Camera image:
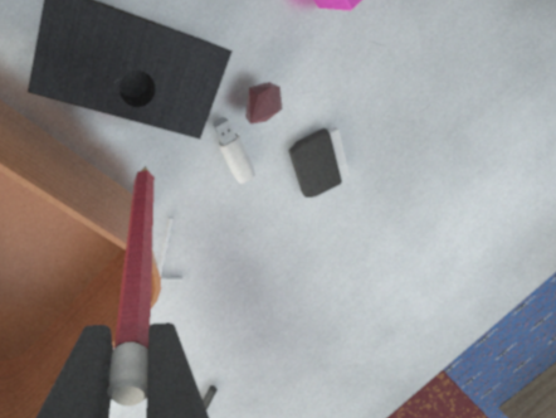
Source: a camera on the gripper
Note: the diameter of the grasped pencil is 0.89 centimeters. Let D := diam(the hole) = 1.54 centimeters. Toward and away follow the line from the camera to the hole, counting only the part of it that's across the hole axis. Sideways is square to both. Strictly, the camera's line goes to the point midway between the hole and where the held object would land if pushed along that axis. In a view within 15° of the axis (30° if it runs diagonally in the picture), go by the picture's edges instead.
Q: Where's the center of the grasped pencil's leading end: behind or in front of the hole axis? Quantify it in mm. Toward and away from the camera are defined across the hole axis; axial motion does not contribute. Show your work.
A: Leading end at (145, 167), hole at (137, 89)
Gap along the axis ≈ 2.6 mm
Pushed straight in, it lands at (144, 165)
Its miss has a component of 72.1 px away from the viewer
Scale that way ≈ 2.19 px/mm
Offset = 72.1 / 2.19 = 32.9 mm
Answer: Behind, 32.9 mm
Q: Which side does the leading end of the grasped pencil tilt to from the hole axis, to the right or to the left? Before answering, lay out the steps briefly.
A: Leading end at (145, 167)
50 mm back along its center line: (140, 228)
If it were straight, that would be at (164, 221)
The difference has a component of 25.1 px to the left
At about 2.85 px/mm, that's 25.1 / 2.85 = 8.8 mm
Its tail end leans asin(8.8 / 50) = 10° that way, so its leading end points to the right
Answer: Right
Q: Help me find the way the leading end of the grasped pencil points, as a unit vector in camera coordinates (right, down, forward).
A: [-0.04, -0.51, 0.86]
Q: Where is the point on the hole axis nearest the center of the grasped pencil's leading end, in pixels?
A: (138, 90)
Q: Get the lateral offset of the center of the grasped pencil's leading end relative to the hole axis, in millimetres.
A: 34.6 mm
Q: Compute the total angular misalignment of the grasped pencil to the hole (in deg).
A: 10°
